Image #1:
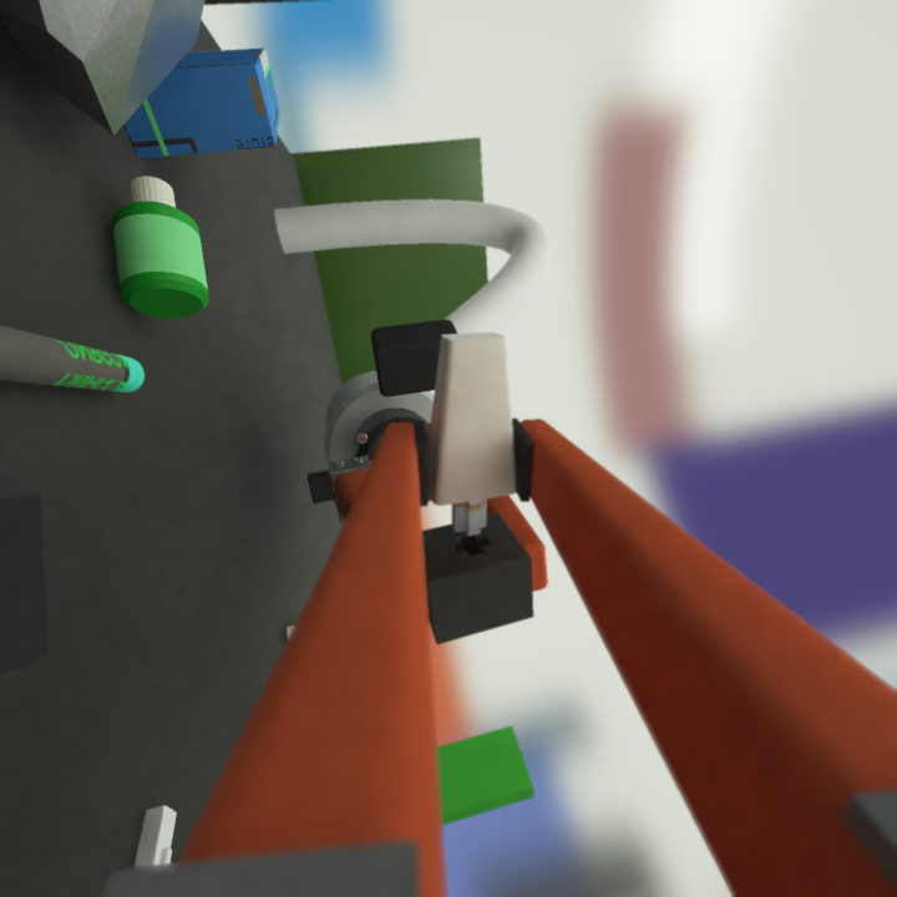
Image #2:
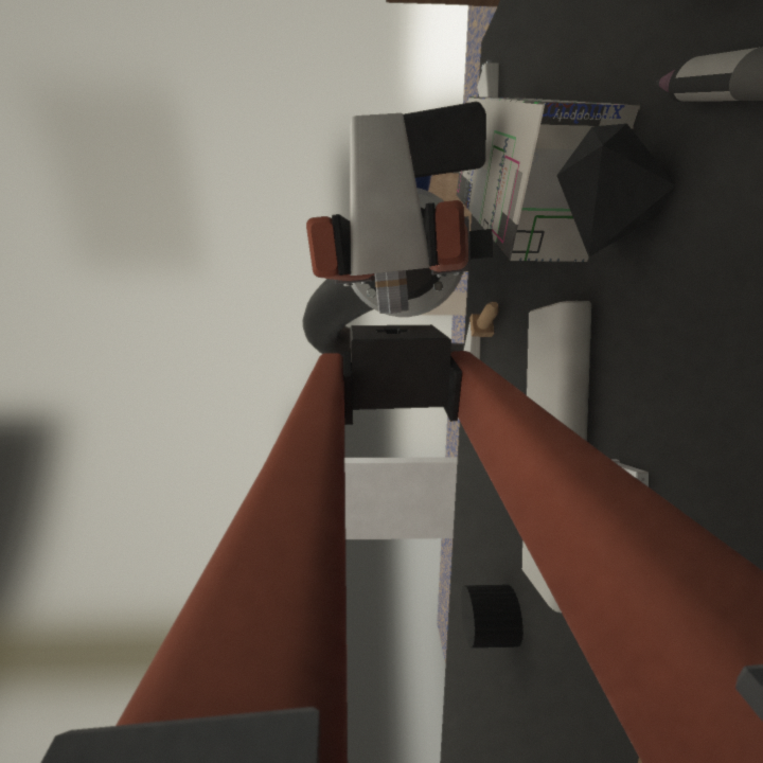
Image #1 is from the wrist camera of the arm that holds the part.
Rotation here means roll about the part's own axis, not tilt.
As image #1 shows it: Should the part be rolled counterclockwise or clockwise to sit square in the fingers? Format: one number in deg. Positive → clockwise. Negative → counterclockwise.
13
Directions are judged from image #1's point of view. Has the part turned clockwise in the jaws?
No
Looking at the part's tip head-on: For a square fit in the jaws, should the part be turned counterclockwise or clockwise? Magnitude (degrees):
Counterclockwise, 13°
